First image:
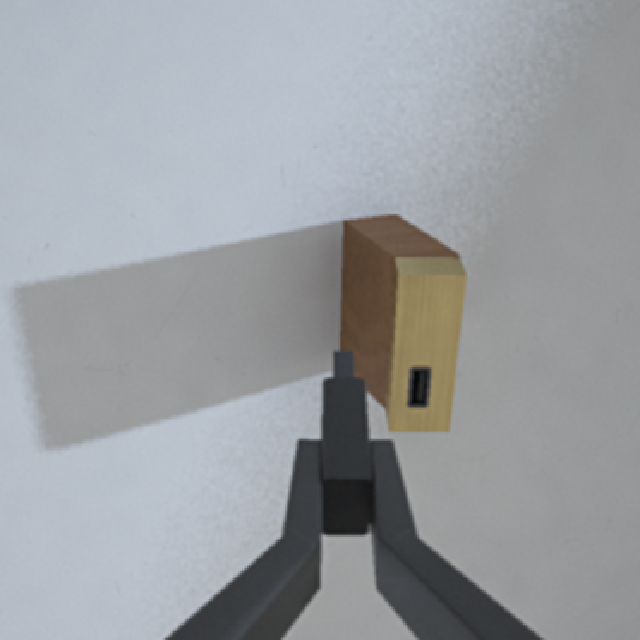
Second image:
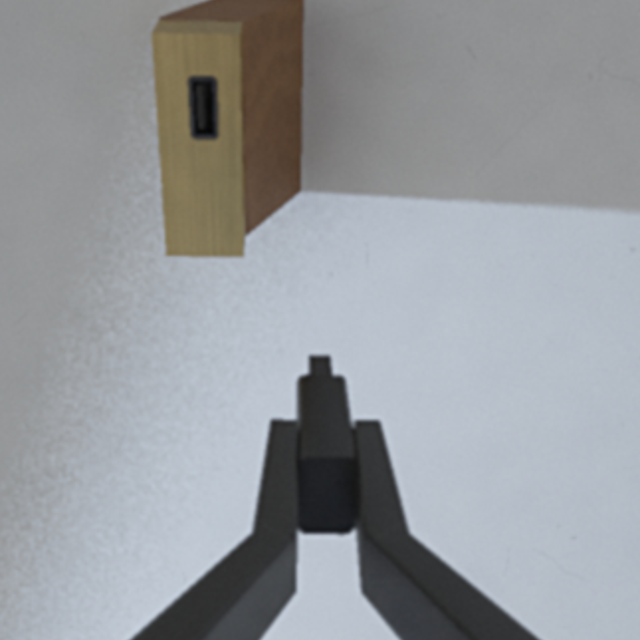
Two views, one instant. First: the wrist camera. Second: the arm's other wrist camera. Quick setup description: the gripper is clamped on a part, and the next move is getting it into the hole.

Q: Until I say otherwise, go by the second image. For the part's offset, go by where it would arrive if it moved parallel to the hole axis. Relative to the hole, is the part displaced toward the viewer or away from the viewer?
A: Away from the viewer
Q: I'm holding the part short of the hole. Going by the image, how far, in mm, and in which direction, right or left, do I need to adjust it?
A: 29.1 mm, left
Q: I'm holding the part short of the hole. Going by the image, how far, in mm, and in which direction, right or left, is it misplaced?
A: 29.1 mm, right
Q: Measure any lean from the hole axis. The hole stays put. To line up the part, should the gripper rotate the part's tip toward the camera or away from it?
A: Rotate the tip 6° toward the camera.
